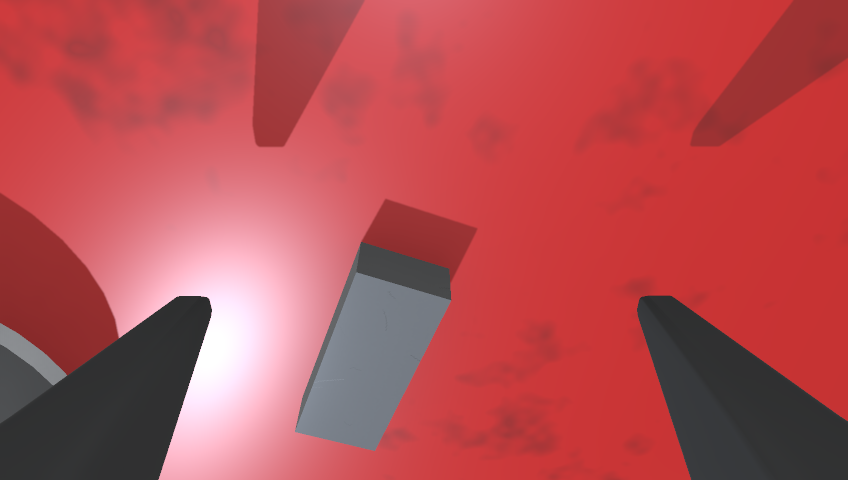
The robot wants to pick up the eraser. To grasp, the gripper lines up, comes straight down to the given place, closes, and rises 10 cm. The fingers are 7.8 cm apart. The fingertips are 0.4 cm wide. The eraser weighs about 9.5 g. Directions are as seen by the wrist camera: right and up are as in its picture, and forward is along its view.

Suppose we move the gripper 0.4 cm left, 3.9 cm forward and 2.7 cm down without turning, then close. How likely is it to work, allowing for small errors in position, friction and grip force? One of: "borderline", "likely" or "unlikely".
likely

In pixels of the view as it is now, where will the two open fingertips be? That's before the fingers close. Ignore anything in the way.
(251, 395) and (567, 394)

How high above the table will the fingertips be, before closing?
0.5 cm

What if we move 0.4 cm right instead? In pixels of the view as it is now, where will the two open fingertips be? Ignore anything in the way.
(231, 304) and (659, 304)

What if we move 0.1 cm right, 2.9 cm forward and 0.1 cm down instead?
(258, 297) and (597, 297)

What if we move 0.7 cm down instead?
(210, 341) and (638, 341)
